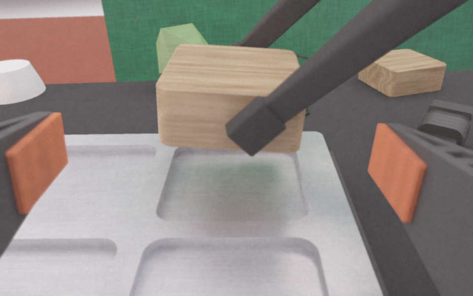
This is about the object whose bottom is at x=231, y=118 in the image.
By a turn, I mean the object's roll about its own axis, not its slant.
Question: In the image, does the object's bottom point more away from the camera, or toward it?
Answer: Away
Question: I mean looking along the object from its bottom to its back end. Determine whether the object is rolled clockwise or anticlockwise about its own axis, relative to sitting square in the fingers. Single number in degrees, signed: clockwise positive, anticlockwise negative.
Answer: -8
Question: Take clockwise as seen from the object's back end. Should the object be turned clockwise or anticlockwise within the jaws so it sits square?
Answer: Anticlockwise
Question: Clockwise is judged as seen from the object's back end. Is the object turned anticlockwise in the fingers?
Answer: No
